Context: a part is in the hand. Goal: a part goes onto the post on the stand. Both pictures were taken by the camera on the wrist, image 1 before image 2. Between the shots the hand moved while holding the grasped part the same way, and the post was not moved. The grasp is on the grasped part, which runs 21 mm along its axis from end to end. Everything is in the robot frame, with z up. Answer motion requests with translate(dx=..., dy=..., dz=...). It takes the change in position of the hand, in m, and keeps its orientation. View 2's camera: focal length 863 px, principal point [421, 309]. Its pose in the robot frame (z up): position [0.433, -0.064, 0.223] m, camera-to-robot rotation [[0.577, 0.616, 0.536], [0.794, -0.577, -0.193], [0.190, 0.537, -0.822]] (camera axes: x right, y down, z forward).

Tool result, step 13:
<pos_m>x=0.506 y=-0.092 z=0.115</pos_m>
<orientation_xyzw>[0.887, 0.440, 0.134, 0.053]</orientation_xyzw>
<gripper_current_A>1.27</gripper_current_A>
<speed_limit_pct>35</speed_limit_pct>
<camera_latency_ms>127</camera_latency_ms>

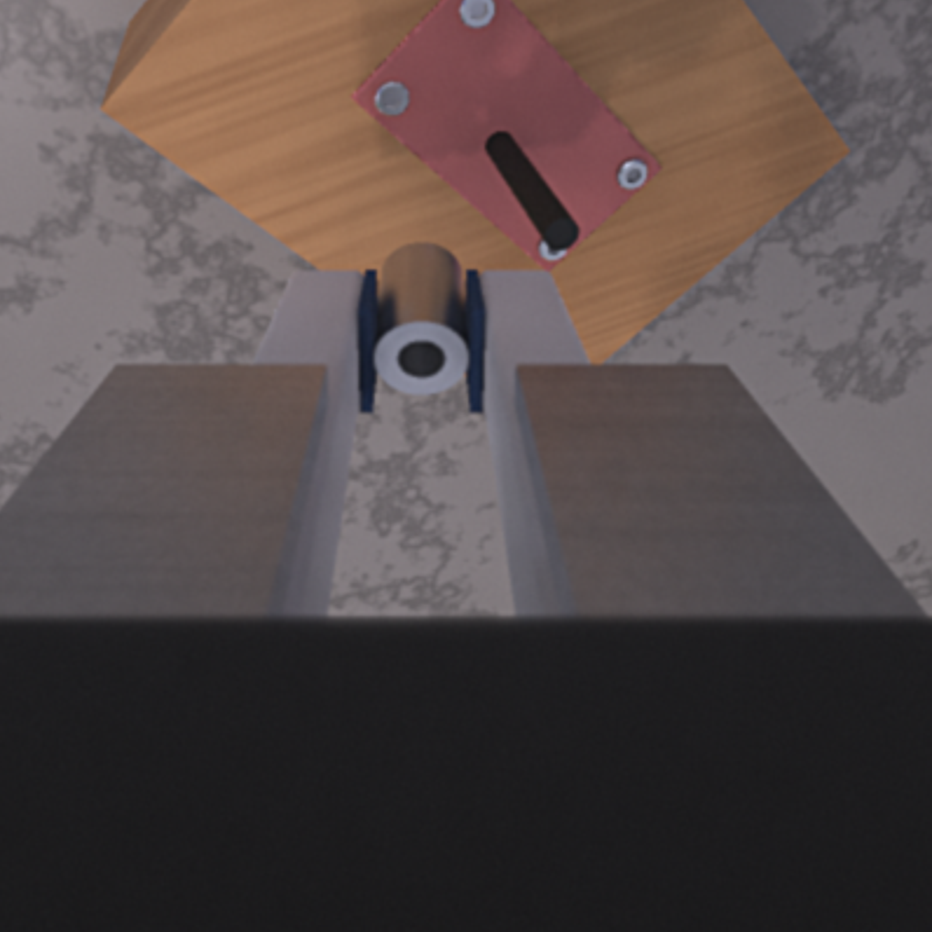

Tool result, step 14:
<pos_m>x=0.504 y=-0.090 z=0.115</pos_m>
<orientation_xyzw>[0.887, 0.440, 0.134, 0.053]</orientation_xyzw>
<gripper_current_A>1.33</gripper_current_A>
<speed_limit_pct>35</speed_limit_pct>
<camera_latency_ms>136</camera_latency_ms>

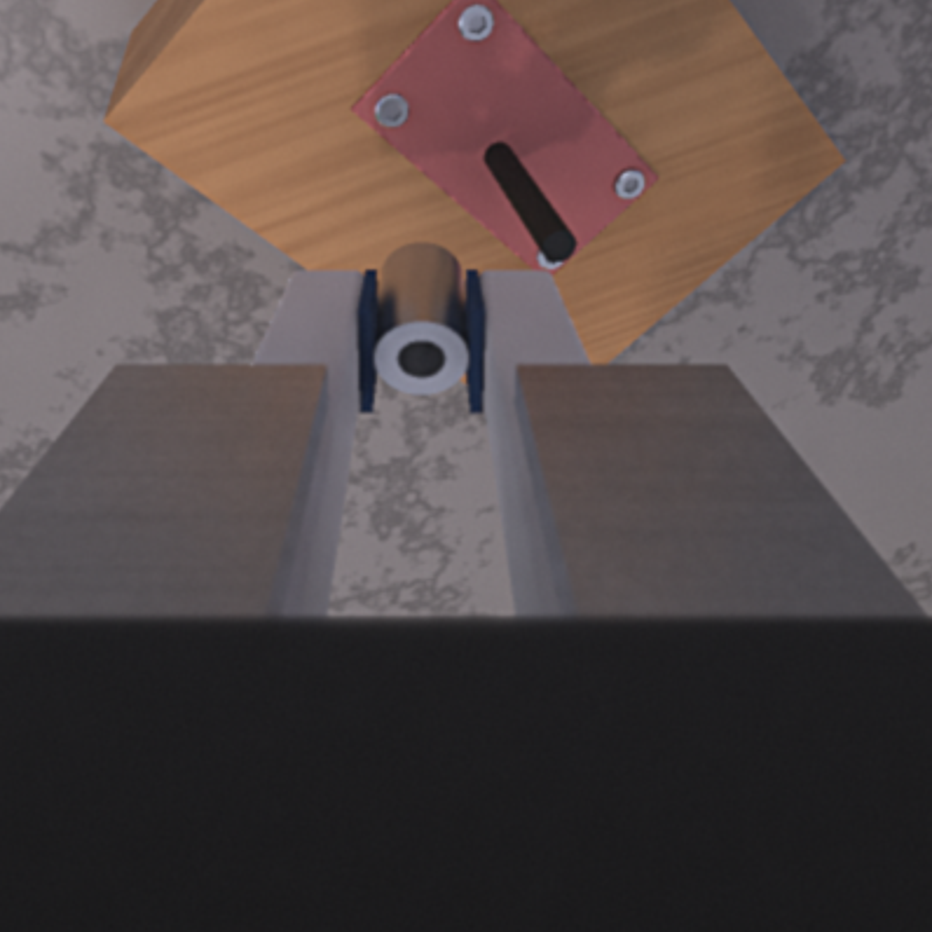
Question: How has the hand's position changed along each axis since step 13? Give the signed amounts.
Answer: x=-0.002 y=0.002 z=0.000
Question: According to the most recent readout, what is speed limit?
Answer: 35%
